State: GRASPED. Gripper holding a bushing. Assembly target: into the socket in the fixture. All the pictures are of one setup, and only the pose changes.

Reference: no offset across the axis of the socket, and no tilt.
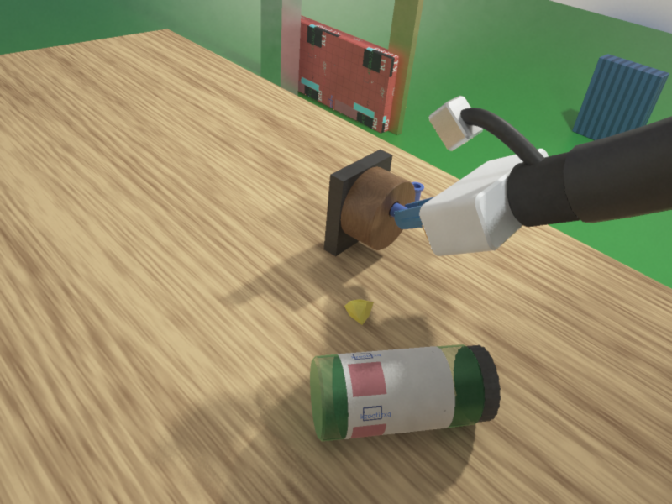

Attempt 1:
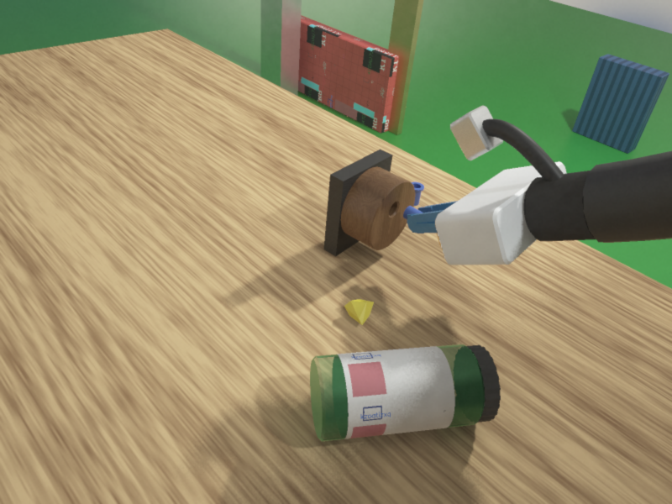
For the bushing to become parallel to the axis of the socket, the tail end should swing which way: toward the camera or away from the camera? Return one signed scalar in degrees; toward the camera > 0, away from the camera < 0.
-6

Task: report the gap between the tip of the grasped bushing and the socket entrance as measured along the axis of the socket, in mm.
11 mm

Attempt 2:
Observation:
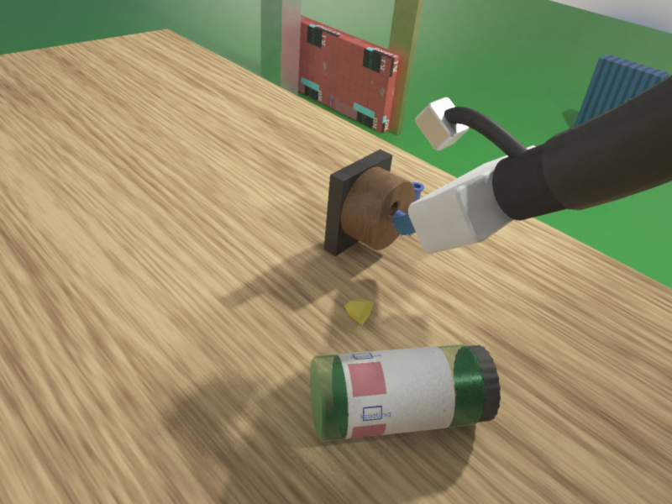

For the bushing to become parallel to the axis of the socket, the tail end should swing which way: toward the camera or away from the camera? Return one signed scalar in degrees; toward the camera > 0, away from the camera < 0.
14

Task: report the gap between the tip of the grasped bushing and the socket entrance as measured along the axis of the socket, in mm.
2 mm

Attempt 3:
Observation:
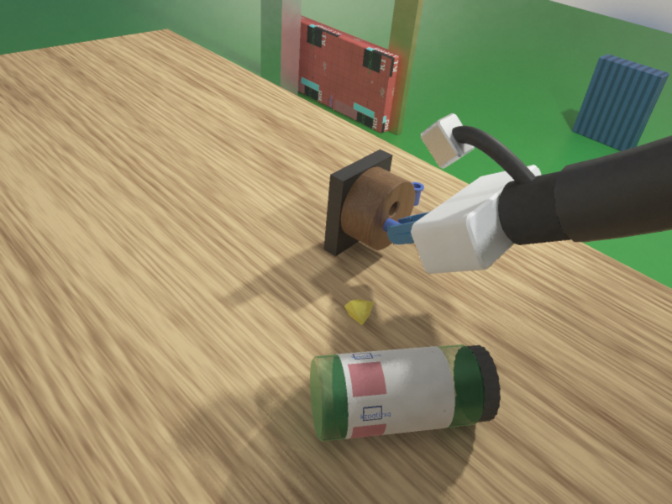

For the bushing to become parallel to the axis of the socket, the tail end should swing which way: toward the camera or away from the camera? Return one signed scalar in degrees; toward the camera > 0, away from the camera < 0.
2

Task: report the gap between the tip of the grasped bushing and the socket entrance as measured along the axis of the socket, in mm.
2 mm

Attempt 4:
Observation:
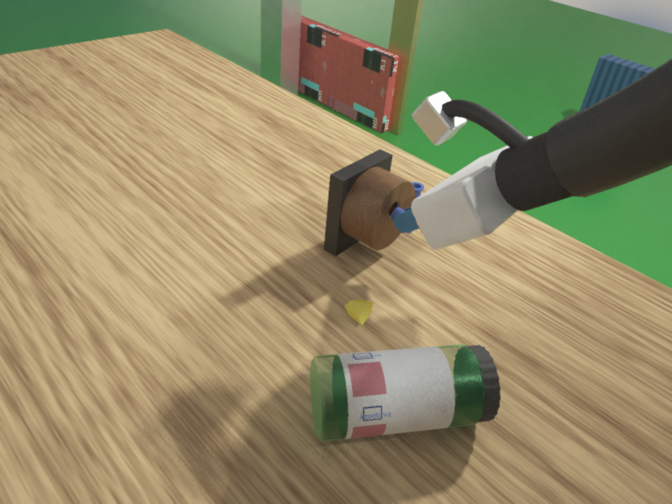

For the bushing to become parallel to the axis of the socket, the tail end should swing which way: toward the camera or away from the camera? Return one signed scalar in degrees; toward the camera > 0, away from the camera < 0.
6

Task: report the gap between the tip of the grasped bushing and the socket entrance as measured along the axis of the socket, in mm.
2 mm

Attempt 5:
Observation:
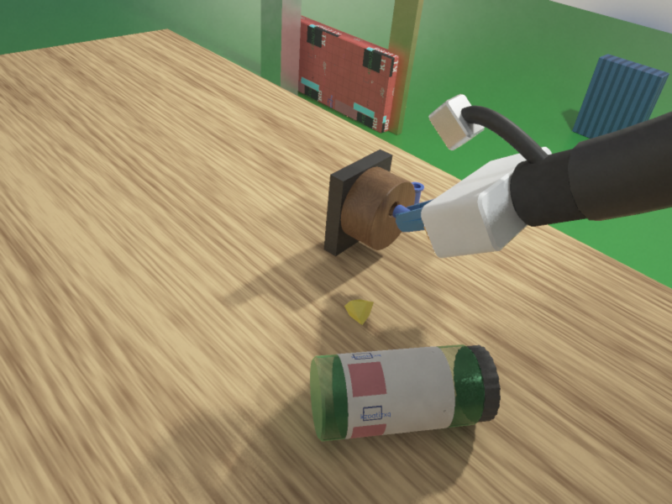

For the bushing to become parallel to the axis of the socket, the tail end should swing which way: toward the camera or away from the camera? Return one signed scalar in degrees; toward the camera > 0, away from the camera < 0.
-7

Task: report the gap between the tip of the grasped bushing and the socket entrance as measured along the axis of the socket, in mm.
7 mm

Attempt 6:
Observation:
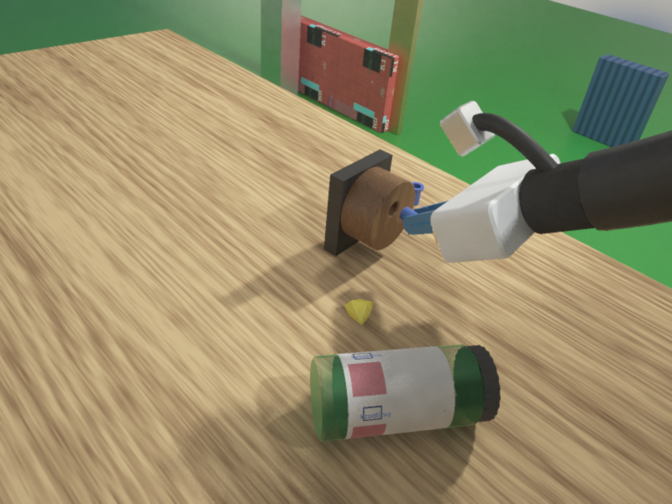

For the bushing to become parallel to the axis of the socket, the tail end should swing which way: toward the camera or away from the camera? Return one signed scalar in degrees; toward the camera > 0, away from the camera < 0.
-8

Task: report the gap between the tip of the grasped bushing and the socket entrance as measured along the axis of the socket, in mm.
11 mm

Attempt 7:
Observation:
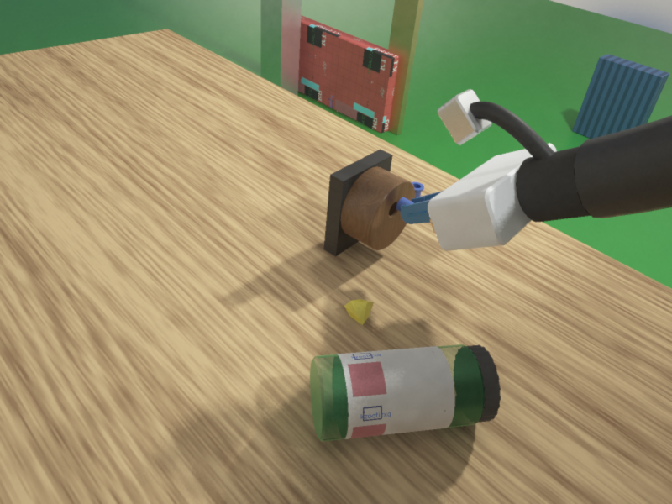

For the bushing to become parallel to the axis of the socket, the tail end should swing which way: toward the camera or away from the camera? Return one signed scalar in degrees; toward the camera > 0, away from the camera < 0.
2

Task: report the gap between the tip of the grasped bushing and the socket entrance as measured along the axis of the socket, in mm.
4 mm
